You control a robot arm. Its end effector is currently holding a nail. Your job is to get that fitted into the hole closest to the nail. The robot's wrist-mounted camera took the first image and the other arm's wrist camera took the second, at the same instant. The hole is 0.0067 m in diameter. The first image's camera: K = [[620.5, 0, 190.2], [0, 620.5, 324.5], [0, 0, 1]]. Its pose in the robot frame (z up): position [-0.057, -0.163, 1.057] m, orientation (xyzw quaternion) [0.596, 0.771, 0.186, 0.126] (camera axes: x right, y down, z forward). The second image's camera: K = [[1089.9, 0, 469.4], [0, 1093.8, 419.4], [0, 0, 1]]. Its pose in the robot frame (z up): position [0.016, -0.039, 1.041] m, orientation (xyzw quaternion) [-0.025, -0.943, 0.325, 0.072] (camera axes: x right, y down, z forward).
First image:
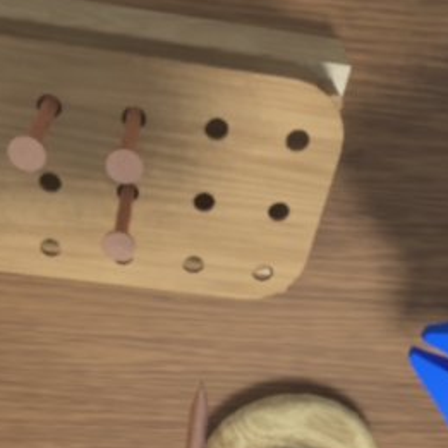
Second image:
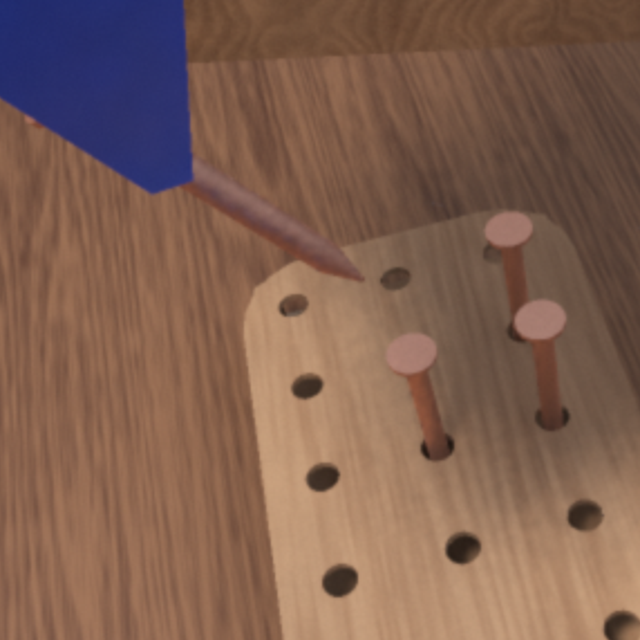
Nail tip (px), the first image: [202, 381]
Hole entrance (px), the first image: [204, 202]
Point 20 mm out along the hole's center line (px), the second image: [446, 490]
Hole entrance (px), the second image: [463, 547]
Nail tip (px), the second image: [363, 280]
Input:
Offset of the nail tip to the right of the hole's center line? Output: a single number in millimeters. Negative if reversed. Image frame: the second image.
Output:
-2.9
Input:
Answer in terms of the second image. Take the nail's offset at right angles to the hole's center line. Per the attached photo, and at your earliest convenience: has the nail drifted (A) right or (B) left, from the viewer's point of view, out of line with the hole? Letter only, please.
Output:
B
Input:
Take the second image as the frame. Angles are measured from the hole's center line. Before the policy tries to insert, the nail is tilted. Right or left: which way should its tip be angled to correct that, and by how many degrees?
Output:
Left, 33 degrees
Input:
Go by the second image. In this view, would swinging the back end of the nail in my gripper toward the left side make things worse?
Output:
Yes
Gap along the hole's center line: 72.0 mm
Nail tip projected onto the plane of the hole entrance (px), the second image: [446, 549]
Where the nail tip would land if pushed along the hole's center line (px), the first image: [200, 210]
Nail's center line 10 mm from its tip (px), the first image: [197, 427]
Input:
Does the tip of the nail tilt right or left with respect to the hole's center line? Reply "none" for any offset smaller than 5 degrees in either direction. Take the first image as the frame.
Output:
Right
